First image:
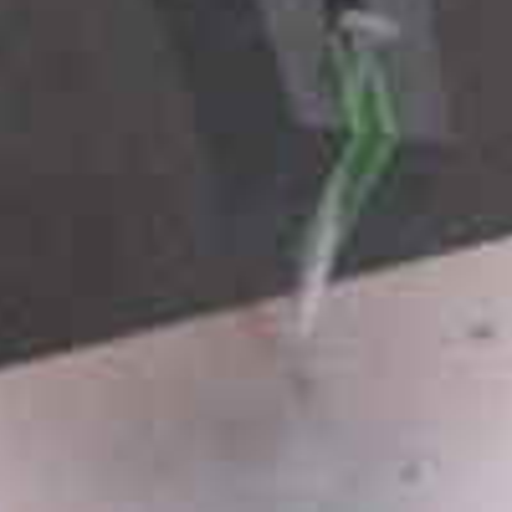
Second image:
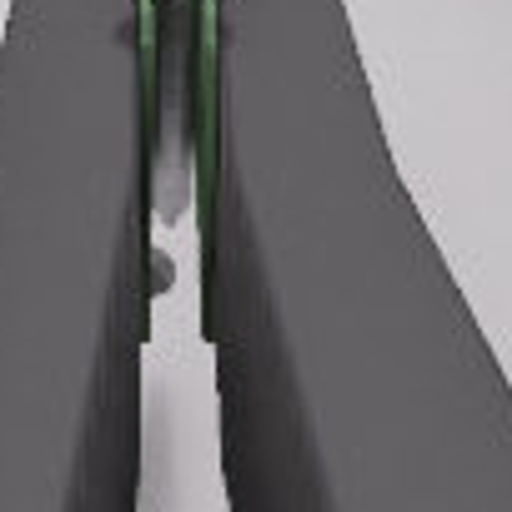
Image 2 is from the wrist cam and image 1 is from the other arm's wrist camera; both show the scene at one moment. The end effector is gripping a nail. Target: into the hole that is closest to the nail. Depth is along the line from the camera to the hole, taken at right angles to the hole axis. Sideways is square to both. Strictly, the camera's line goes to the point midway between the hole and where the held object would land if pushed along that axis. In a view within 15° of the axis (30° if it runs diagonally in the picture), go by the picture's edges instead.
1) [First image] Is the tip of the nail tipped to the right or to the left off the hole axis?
Left
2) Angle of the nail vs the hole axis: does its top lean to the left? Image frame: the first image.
No
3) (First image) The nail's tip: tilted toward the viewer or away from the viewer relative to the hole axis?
Toward
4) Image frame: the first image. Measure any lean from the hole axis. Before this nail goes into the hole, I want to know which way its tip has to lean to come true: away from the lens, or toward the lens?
Away from the lens
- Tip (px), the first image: (296,341)
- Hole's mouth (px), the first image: (296,382)
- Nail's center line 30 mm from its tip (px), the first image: (361,60)
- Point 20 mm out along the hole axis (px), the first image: (291,204)
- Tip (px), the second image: (170,225)
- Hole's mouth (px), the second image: (148,270)
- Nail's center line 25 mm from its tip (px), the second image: (175,26)
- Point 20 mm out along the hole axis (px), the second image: (241,106)
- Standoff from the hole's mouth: 4.9 mm
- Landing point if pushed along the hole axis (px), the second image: (148,263)
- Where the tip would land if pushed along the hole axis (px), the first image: (297,384)
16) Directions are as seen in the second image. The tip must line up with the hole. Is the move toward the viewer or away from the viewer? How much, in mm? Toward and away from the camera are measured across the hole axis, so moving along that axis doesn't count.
Toward, 0.4 mm
